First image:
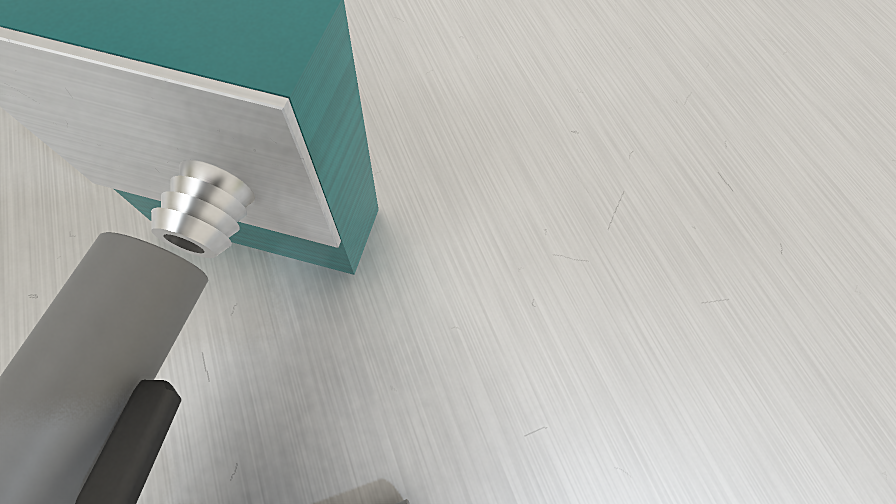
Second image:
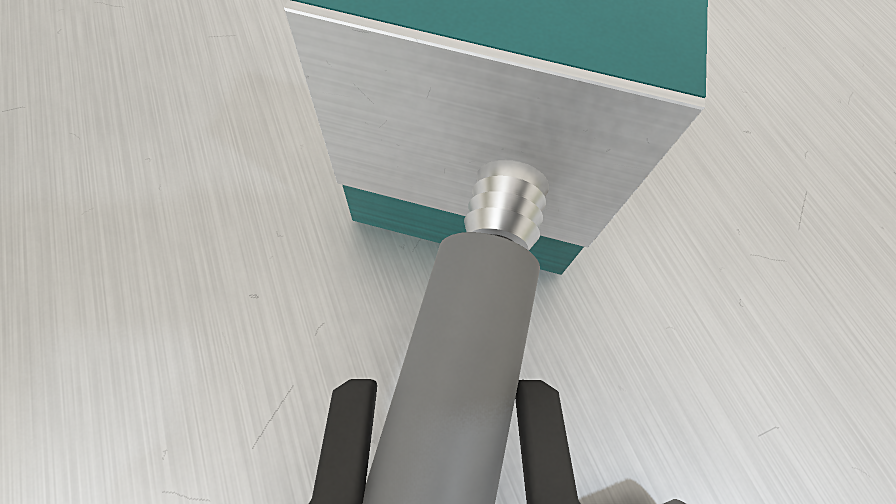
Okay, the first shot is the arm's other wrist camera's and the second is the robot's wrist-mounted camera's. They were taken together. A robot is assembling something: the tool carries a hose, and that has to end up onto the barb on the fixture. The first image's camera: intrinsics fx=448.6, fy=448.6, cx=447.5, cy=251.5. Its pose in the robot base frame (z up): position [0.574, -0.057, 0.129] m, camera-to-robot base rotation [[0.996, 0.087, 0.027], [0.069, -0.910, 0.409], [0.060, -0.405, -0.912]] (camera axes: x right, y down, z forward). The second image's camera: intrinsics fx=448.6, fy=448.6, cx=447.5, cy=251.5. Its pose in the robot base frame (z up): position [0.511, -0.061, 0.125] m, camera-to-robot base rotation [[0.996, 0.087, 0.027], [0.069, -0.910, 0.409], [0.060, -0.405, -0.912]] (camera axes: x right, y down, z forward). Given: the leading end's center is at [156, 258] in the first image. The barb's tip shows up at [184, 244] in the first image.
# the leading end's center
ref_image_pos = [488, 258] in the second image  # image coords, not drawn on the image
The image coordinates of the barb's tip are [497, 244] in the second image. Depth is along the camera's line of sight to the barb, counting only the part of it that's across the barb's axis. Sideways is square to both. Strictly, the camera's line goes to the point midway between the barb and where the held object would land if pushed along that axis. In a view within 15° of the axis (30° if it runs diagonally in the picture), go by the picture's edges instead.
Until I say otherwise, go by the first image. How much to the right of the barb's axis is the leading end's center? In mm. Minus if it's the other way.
-2.8

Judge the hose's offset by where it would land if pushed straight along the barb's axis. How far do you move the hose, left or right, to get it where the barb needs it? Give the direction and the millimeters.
2.8 mm right
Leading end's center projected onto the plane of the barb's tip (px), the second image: [494, 235]
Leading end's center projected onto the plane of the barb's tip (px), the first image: [170, 235]
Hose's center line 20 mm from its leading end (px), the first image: [93, 360]

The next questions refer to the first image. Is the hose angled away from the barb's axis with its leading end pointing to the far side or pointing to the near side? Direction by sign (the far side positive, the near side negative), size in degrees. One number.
1
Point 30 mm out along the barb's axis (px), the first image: [99, 394]

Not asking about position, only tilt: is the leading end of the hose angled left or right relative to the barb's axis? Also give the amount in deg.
Right, 1°

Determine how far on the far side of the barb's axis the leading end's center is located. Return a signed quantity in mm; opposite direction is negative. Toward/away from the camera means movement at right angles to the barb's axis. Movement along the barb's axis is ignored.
-2.0
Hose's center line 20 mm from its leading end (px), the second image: [463, 360]
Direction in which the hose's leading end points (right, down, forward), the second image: [0.26, -0.86, 0.43]
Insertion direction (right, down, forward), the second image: [0.25, -0.88, 0.41]
